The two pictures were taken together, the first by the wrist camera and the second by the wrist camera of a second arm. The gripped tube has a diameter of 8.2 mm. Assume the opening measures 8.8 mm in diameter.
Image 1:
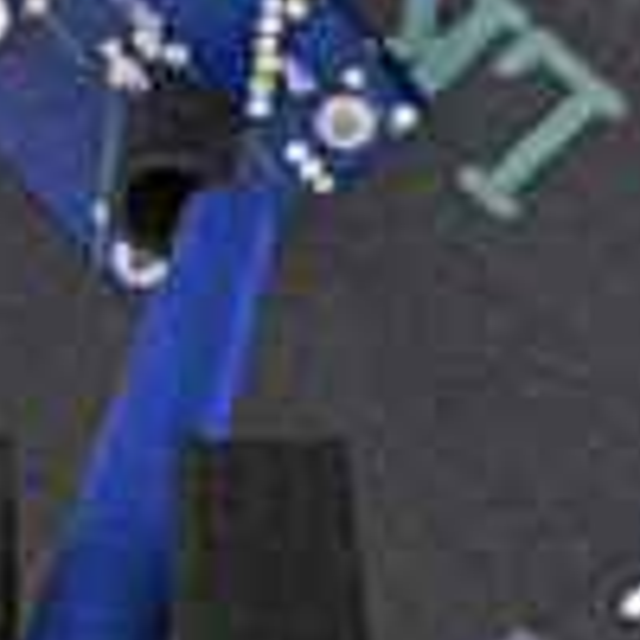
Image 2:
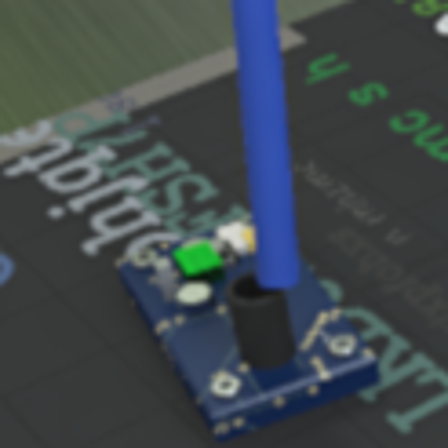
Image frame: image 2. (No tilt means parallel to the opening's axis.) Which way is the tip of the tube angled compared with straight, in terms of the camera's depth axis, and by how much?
Toward the camera, 12.0°
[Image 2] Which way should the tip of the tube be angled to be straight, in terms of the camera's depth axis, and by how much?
Away from the camera, 12.0°
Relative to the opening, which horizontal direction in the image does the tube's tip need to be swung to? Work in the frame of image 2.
Right
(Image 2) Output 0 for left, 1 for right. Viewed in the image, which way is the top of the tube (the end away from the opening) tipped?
1
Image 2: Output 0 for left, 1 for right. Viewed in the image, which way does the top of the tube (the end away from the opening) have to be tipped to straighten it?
0
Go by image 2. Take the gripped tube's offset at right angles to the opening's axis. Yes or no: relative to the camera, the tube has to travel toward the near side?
No
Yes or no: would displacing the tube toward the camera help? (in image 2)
No
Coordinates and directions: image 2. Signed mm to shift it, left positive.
5 mm
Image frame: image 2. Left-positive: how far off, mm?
-5 mm
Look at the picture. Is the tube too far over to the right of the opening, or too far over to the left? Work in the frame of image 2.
right
